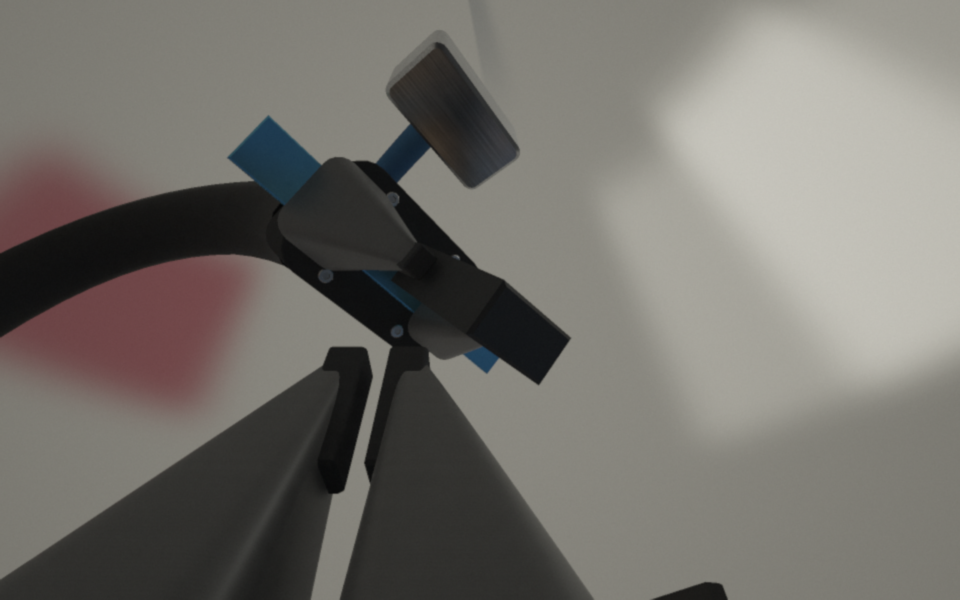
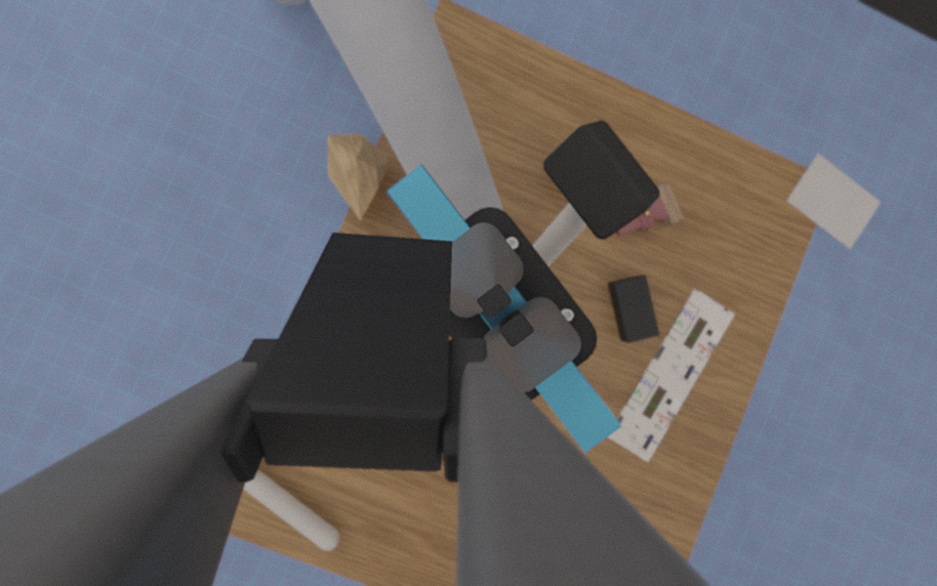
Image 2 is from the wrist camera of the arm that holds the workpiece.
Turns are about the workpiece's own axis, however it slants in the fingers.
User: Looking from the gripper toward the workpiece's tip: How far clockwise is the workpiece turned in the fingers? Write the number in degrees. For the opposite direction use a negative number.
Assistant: +5.2
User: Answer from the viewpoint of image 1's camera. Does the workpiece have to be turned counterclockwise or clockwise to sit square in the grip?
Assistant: clockwise
